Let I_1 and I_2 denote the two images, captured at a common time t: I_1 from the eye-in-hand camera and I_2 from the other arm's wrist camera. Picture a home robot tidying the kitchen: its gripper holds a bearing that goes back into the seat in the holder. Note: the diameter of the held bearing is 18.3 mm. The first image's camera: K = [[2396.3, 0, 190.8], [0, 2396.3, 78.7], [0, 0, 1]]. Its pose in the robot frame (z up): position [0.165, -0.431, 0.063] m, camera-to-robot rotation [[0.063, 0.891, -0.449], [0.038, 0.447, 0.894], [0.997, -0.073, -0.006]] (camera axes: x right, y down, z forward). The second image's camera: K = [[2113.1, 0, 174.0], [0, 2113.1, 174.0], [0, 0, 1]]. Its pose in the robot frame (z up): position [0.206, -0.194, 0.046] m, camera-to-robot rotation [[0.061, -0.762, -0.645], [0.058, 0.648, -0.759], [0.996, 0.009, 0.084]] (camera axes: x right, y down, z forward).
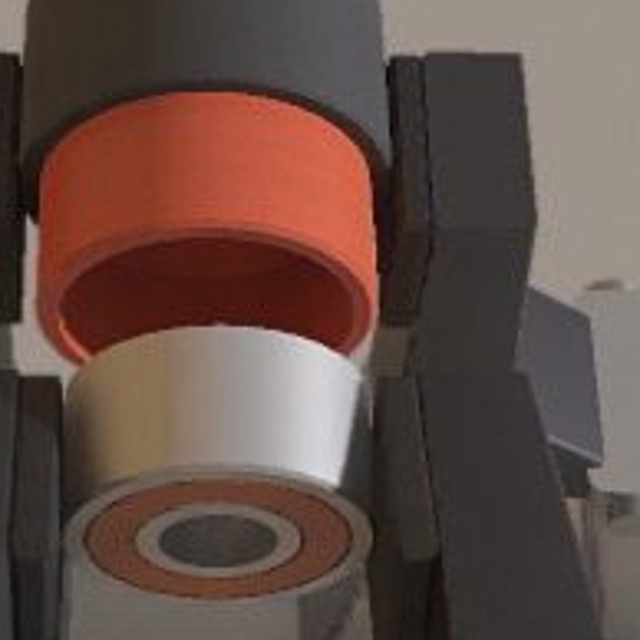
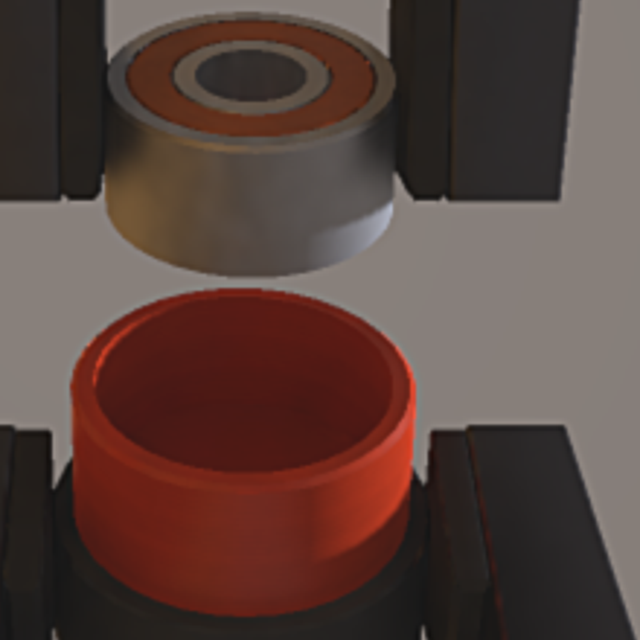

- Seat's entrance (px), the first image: (206, 318)
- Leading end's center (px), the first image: (216, 404)
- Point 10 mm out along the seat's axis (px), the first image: (207, 457)
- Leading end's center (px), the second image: (248, 199)
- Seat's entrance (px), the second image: (243, 379)
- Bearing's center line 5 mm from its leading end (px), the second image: (250, 130)
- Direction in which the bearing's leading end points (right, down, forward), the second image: [0.00, 0.86, 0.51]
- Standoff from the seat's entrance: 9.7 mm
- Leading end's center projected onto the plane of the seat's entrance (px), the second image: (246, 324)
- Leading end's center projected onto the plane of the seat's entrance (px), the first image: (214, 266)

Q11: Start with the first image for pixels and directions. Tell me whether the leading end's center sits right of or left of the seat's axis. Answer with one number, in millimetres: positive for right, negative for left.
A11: 0.6

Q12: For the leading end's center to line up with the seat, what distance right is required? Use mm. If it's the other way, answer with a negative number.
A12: -0.6

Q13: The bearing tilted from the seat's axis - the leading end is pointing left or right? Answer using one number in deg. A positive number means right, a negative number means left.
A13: 0

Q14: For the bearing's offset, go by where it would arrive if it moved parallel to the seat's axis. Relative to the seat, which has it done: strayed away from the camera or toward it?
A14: toward

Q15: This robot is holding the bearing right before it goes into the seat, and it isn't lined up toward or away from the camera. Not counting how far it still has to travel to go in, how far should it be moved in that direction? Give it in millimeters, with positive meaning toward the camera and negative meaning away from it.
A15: -6.1 mm
